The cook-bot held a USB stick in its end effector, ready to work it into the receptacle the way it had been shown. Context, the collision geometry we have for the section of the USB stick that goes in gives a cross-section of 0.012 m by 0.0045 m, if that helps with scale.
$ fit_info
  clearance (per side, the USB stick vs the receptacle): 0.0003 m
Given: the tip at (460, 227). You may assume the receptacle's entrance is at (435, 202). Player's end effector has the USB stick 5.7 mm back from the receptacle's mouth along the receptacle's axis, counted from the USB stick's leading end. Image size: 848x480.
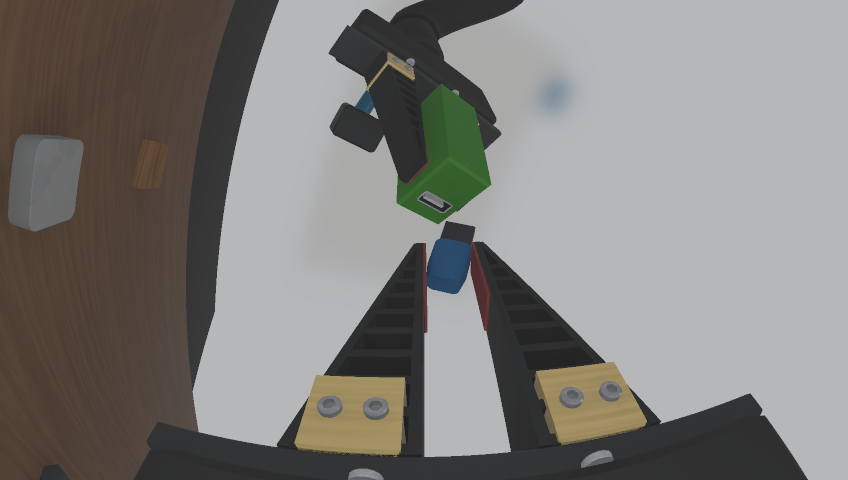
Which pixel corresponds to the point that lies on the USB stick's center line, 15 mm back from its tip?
(452, 254)

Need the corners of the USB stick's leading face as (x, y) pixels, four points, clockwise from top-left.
(446, 220), (475, 226), (474, 234), (445, 228)

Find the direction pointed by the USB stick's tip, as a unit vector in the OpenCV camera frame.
[0.28, -0.72, 0.63]

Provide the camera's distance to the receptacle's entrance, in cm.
13.6 cm

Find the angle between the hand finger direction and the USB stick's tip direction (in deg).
28

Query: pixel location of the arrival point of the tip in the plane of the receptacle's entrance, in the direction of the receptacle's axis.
(459, 216)

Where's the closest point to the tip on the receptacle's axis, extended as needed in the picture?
(435, 213)

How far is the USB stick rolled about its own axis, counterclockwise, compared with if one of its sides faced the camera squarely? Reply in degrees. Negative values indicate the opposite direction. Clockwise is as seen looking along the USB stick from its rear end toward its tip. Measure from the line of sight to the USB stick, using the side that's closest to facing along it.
8

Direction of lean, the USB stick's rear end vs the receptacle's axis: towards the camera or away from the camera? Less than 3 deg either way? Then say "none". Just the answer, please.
Towards

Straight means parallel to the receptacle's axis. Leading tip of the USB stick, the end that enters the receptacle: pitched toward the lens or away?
Away

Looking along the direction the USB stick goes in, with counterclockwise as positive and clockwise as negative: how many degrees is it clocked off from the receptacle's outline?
40°

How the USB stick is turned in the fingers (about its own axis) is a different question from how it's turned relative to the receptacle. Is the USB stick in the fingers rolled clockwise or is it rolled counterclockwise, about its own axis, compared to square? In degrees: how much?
1 deg clockwise

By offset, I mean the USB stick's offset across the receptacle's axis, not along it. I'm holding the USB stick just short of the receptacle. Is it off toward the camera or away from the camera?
It's off away from the camera.

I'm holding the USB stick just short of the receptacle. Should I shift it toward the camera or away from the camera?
I should shift it toward the camera.
